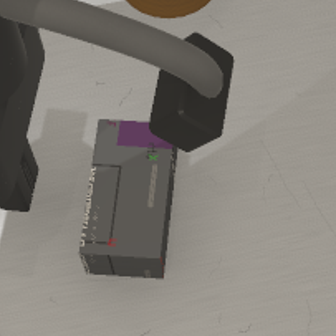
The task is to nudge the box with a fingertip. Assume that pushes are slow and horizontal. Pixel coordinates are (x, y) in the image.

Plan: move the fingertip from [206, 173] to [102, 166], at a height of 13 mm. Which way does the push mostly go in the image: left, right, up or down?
left

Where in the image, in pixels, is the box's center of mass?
[130, 198]

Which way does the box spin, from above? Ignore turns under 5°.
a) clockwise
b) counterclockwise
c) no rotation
b
